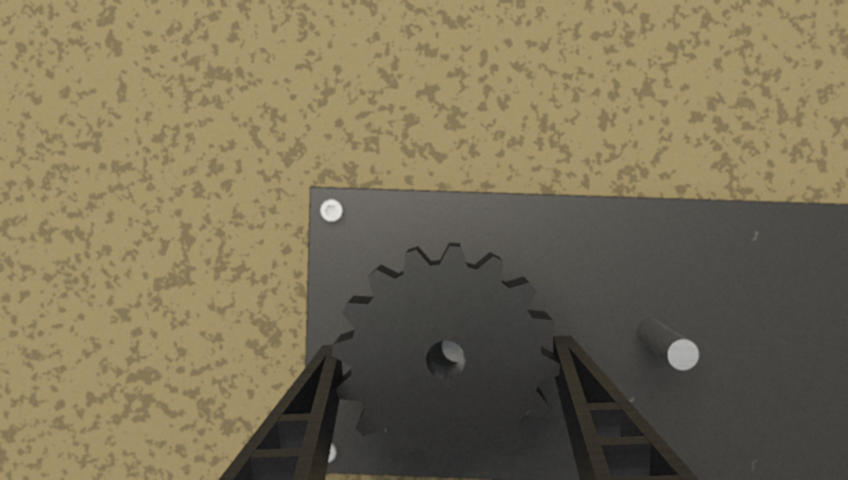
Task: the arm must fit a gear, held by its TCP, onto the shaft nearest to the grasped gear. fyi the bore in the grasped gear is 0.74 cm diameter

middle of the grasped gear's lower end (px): (445, 348)
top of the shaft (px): (457, 346)
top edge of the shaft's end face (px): (457, 331)
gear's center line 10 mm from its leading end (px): (445, 357)

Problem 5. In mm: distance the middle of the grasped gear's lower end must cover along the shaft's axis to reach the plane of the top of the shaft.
Hard to tell when looking along the axis: roughly 0 to 16 mm. A side view would help.
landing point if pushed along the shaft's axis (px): (445, 348)
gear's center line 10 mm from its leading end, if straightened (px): (445, 357)

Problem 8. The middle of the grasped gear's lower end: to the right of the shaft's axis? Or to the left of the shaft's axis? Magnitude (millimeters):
left, 2.4 mm

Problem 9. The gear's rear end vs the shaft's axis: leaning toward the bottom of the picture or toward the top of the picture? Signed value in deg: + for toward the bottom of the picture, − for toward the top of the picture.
0

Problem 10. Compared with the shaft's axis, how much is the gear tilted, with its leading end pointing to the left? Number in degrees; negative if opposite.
0

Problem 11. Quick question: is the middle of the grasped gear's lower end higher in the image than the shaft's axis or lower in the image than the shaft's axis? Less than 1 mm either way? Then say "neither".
neither

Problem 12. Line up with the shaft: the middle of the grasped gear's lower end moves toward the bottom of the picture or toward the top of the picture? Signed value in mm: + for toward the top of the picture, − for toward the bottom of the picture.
0.3
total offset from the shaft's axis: 2.4 mm
